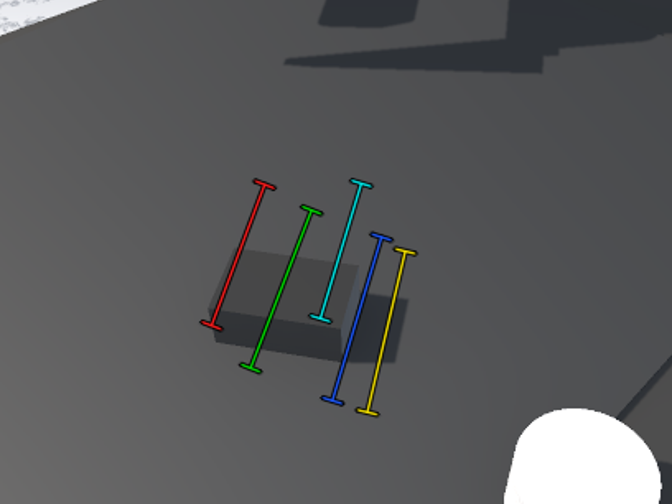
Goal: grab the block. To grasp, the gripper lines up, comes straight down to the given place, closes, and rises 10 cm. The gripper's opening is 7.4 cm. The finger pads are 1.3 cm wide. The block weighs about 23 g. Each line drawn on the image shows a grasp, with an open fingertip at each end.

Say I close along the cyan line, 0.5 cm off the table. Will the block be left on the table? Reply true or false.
true
